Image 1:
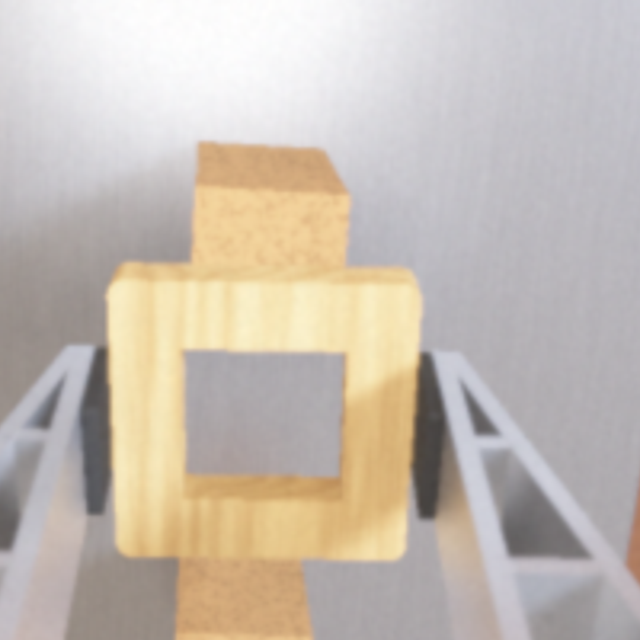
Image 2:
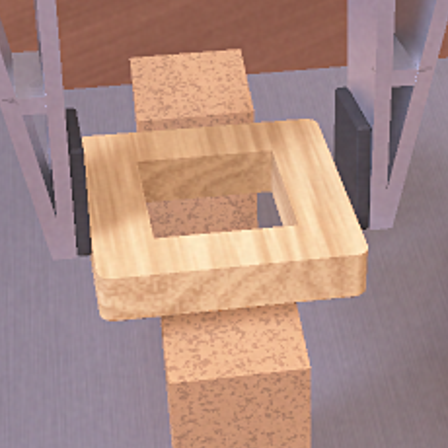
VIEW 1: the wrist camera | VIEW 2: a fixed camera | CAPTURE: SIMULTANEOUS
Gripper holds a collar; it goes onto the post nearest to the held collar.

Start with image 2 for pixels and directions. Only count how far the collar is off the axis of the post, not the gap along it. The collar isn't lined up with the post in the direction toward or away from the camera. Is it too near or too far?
Too far
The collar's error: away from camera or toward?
Away from the camera.
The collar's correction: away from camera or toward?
Toward the camera.
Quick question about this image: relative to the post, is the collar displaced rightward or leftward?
It's displaced leftward.
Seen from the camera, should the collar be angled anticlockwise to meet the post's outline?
No
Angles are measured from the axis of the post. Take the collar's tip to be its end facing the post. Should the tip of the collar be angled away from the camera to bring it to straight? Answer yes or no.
yes
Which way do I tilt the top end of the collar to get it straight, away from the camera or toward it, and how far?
Toward the camera, 5 degrees
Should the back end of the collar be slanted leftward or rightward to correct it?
It should be slanted leftward.
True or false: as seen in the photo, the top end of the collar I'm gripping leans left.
False
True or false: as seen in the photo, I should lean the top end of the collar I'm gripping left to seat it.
True
